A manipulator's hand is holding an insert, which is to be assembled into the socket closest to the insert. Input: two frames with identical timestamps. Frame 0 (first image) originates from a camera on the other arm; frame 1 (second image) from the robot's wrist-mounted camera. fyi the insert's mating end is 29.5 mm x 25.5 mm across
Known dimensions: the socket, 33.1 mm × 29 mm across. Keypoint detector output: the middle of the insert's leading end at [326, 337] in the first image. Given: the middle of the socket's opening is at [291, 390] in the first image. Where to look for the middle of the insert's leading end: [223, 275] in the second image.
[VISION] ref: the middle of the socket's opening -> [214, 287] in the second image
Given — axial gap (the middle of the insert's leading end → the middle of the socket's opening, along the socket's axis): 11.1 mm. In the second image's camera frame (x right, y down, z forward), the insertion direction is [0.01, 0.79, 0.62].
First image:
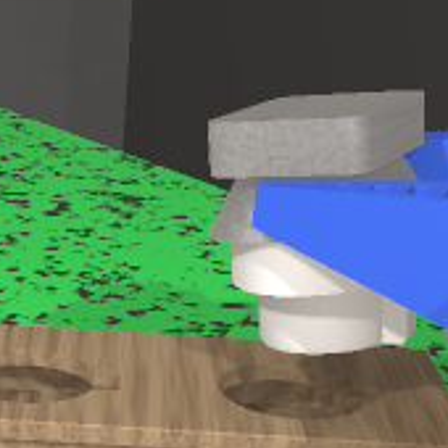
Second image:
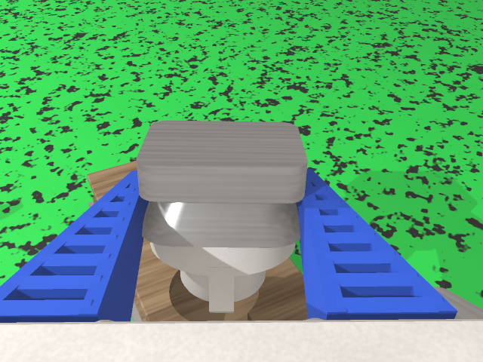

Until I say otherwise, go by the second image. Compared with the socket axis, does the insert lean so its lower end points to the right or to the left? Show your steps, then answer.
Lower end at [223, 275]
30 mm back along its center line: [223, 187]
If it were straight, that would be at [219, 199]
The difference has a component of 4.4 px to the right
At about 3.74 px/mm, that's 4.4 / 3.74 = 1.2 mm
Its tail end leans asin(1.2 / 30) = 2° that way, so its lower end points to the left
Answer: Left

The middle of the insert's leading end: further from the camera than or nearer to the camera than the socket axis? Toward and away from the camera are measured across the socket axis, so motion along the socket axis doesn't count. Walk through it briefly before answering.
The second image: lower end at [223, 275], socket at [214, 287]
The first image: lower end at [326, 337], socket at [291, 390]
Let g be the gap along the axis, d the offset away from the second image's camera, and s the offset to the right in the second image
s ≈ 2.9 mm
In the second image it looks 3.4 mm out along the axis: 0.64 g + 0.77 d - 0.01 s = 3.4
In the first image it looks 11.0 mm out along the axis: 0.93 g + 0.09 d + 0.36 s = 11.0
Solving: g = 11.2 mm, d = -4.8 mm
Answer: Nearer

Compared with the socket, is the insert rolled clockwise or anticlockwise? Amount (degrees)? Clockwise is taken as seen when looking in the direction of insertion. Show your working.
Across its lower end, its midline runs from [183, 274] to [262, 275]
Matched to the socket, that would run from [185, 286] to [258, 264]
So it's rolled about 27° clockwise
Answer: 27° clockwise

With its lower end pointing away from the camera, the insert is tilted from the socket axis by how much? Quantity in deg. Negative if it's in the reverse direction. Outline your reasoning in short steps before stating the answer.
Lower end at [223, 275]
30 mm back along its center line: [223, 187]
If it were straight, that would be at [219, 199]
The difference has a component of 12.5 px further from the camera
At about 2.38 px/mm, that's 12.5 / 2.38 = 5.3 mm
Its tail end leans asin(5.3 / 30) = 10° that way, so its lower end points nearer to the camera
Answer: -10

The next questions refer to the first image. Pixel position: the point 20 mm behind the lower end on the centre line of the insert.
[323, 234]

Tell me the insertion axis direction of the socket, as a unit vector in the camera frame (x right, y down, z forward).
[-0.05, 0.89, 0.45]

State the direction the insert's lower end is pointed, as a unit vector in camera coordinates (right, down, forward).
[0.09, 0.93, 0.35]

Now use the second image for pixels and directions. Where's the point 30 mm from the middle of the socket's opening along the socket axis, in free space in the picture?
[210, 218]

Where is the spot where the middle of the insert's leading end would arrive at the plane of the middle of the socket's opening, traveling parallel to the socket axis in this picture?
[224, 298]

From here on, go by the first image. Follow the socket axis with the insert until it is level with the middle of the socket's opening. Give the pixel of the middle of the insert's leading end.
[318, 390]
